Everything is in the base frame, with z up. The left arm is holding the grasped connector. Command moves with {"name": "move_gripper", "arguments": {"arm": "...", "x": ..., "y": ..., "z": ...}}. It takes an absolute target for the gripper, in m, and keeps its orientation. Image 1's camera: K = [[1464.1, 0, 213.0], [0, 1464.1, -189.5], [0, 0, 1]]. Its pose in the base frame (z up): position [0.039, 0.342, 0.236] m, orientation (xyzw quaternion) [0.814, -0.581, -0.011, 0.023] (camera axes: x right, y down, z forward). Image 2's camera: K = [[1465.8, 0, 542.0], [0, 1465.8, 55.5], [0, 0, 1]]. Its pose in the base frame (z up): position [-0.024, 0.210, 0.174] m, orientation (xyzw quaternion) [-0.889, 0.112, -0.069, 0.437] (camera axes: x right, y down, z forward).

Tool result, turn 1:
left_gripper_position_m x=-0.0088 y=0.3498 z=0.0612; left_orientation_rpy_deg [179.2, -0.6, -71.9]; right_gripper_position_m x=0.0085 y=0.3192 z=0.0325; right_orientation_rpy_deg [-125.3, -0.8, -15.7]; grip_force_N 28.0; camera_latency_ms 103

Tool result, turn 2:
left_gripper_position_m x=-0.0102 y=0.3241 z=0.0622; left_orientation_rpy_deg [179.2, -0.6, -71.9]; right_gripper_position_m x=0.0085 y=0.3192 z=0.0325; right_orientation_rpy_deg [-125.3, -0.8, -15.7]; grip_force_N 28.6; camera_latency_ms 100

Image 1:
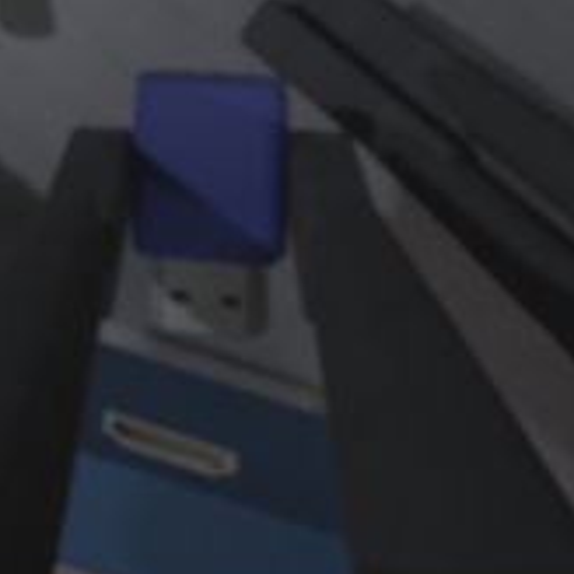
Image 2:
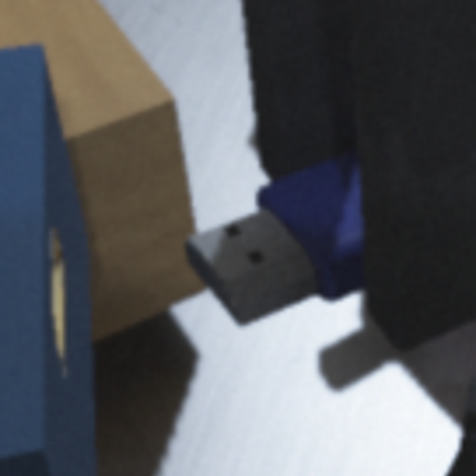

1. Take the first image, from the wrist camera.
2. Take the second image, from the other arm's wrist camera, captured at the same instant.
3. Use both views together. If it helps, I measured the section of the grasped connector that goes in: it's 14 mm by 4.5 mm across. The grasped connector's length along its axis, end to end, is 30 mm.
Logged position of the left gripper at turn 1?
x=-0.0088 y=0.3498 z=0.0612
